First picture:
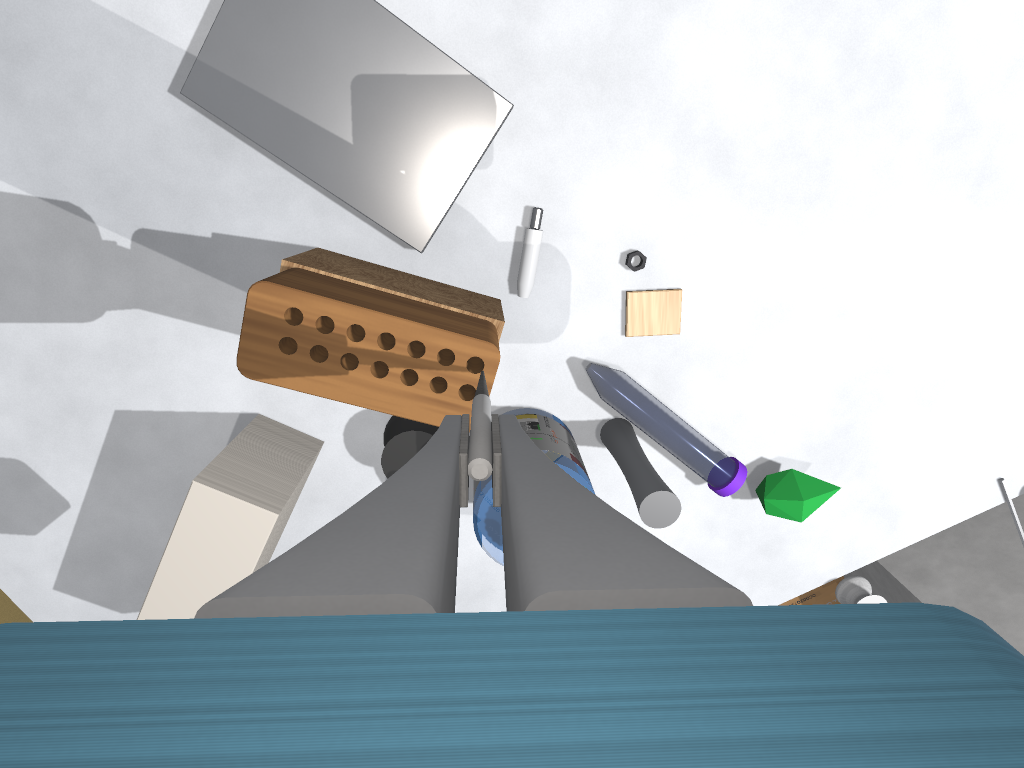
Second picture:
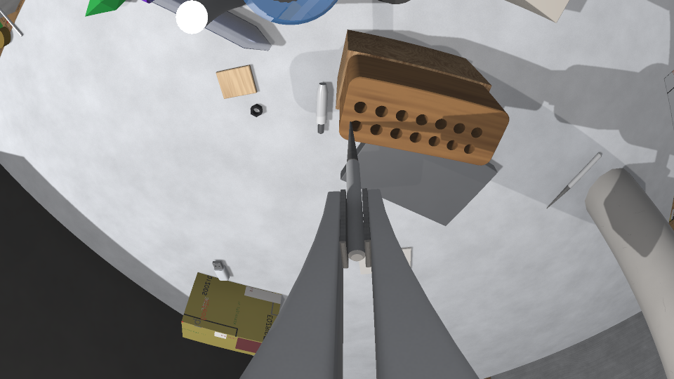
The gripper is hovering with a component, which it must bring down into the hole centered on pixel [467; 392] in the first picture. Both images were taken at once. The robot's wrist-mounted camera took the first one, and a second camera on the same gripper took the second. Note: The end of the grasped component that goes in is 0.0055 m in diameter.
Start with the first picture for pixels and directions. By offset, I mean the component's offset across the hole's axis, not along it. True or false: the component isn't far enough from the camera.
True
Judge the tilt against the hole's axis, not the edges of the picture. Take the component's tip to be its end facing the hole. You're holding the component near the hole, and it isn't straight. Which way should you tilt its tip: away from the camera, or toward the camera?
toward
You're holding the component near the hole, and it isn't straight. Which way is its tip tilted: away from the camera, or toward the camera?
away
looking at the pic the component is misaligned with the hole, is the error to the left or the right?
to the right
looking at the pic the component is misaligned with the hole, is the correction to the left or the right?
to the left
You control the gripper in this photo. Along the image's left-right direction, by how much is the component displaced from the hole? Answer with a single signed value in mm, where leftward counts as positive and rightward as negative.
-5.7 mm
